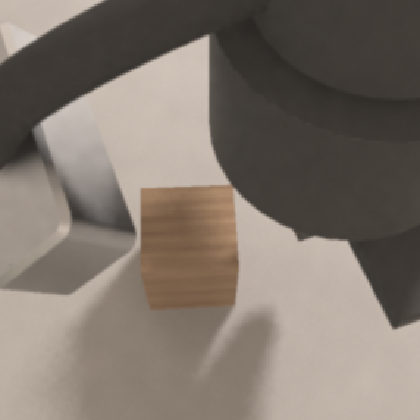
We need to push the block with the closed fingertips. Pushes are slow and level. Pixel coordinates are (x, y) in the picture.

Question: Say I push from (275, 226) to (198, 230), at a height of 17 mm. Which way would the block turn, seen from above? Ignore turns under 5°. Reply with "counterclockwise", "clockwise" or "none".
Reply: counterclockwise

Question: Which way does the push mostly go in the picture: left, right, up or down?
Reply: left
